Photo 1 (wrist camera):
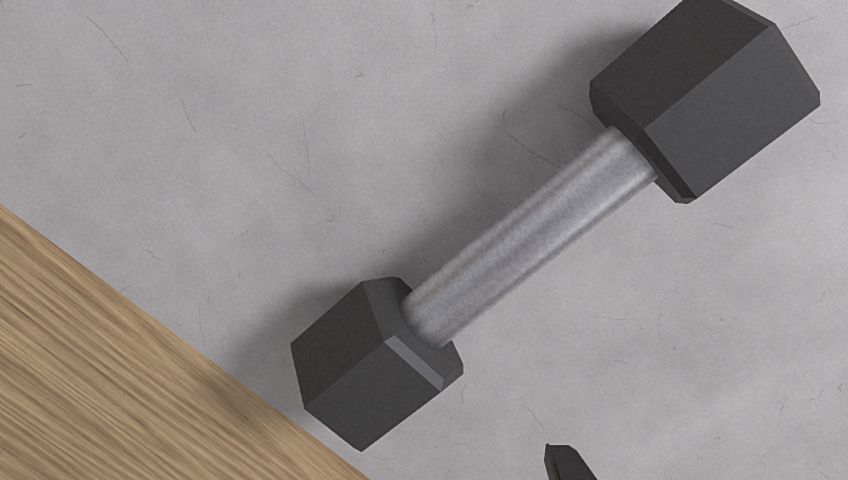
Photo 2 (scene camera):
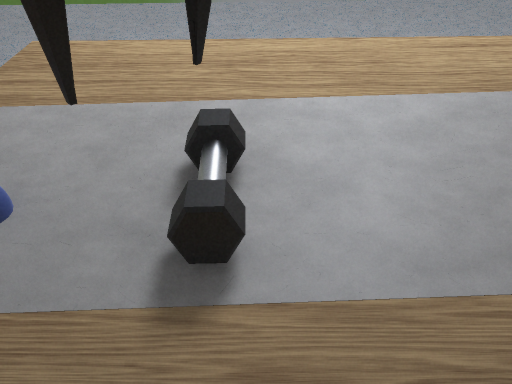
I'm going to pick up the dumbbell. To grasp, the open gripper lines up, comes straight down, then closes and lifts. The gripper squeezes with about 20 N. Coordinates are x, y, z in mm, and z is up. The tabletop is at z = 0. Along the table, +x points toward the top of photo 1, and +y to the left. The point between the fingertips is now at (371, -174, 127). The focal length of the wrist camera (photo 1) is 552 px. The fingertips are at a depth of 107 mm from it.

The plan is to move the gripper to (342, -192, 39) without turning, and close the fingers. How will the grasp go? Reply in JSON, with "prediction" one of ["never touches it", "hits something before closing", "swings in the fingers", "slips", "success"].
{"prediction": "slips"}

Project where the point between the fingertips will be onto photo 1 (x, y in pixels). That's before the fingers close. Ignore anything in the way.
(393, 333)

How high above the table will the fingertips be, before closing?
39 mm

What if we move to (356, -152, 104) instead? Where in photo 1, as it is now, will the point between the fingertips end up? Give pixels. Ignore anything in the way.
(212, 426)

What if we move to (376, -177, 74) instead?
(330, 294)
